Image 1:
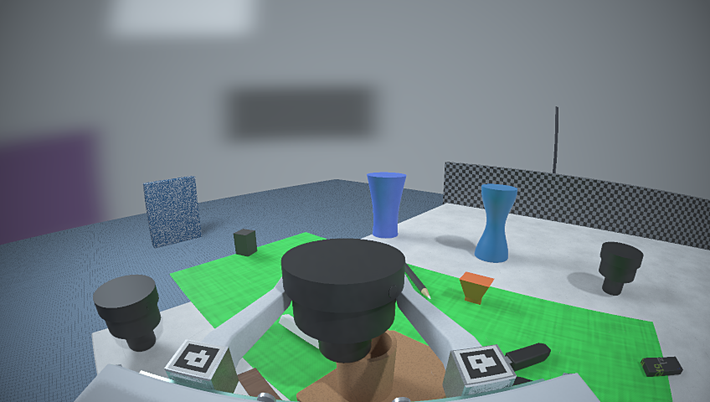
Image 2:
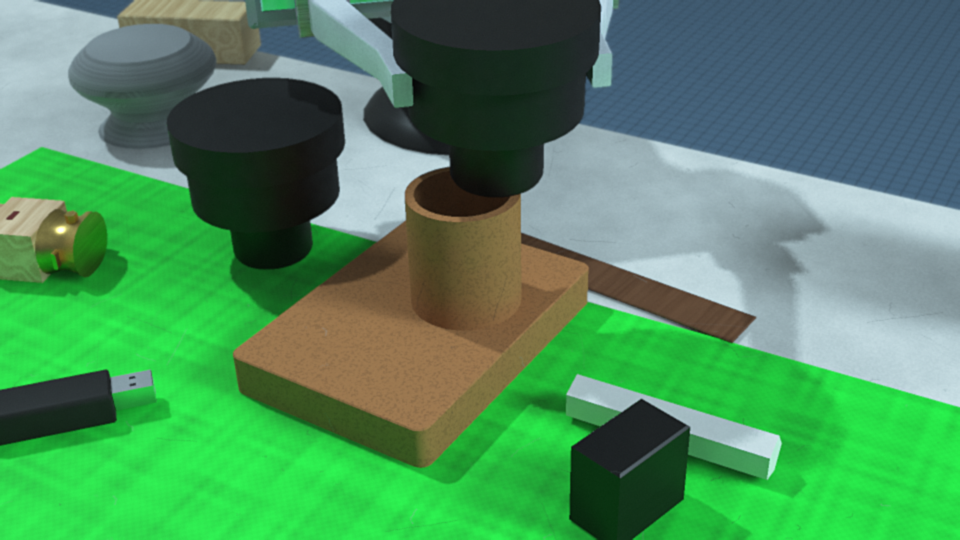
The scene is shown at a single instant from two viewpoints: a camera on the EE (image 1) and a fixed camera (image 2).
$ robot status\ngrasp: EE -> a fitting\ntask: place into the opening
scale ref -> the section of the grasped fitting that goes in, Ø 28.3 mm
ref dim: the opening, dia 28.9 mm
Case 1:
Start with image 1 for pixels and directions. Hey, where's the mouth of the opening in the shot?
(366, 341)
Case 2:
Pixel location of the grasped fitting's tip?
(345, 347)
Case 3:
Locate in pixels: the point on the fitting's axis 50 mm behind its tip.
(343, 263)
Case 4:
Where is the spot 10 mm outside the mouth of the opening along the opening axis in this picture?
(366, 327)
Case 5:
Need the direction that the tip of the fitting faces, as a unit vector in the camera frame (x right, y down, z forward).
[0.00, 0.98, 0.18]
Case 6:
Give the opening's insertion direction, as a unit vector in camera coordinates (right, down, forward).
[0.00, 0.98, 0.22]
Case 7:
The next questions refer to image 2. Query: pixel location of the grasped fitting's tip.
(496, 174)
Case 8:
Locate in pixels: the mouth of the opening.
(462, 192)
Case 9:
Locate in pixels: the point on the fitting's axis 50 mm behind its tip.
(495, 18)
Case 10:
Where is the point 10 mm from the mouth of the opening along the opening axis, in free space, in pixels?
(461, 162)
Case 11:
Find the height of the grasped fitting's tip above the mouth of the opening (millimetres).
1.3 mm
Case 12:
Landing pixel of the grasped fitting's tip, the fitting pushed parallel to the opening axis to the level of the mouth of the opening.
(496, 178)
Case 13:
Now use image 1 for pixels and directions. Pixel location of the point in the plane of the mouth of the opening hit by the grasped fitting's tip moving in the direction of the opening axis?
(345, 349)
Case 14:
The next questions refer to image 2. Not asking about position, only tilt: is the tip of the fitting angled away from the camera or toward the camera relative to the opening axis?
Away
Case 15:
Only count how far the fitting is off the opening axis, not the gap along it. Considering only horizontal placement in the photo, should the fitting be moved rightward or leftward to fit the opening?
It should be moved leftward.
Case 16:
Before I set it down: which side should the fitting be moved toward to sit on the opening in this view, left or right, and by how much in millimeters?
Left, 10.3 millimeters
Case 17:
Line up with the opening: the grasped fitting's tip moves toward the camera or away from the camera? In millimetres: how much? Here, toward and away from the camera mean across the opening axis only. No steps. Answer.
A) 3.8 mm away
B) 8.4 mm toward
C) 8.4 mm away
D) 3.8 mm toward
B
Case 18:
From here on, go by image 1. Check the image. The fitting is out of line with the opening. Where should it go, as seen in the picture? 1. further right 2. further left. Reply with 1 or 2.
1
